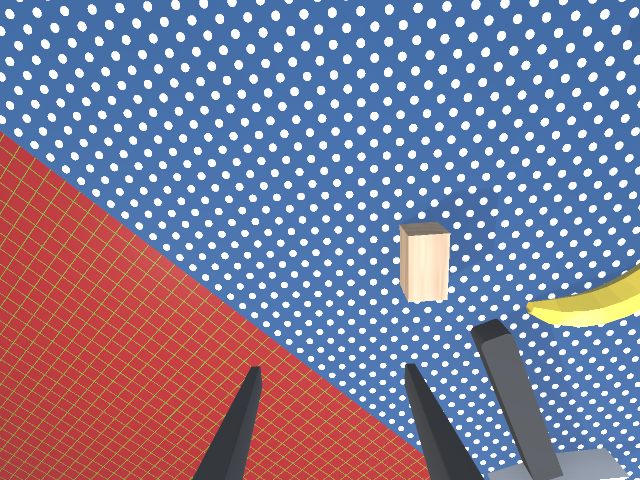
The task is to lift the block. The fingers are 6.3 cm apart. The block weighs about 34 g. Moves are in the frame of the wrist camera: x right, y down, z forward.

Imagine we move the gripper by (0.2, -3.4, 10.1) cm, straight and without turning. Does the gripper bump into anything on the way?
No.

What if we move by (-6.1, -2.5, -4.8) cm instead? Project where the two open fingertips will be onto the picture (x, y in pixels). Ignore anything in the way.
(34, 355) and (240, 351)

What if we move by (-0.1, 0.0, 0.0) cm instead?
(258, 375) and (401, 373)

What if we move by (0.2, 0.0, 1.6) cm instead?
(270, 362) and (400, 360)

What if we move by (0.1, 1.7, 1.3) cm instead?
(268, 400) and (401, 397)

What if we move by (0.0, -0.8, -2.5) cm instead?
(250, 380) and (421, 377)

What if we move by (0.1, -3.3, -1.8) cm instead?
(257, 309) and (419, 305)

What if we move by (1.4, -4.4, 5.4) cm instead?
(299, 266) and (405, 263)

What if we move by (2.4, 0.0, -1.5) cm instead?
(315, 390) and (474, 387)
